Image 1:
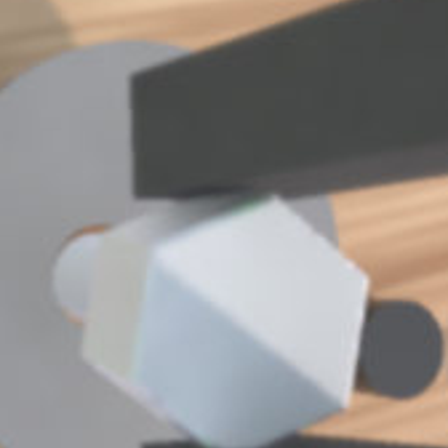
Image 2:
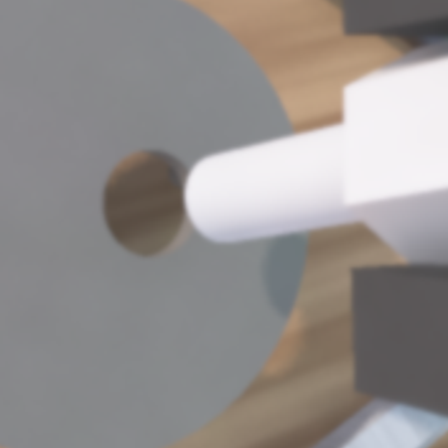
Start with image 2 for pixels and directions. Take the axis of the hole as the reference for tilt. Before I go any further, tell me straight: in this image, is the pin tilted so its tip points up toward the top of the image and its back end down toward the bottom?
No

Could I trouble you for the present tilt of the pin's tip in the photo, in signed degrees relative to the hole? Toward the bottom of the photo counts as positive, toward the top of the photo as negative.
+4°

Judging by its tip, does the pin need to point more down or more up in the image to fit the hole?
up

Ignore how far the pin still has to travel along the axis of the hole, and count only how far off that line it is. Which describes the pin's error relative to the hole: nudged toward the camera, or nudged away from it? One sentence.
It's nudged away from the camera.

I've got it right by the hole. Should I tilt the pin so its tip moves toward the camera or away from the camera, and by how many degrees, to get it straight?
Tip away from the camera, 7°
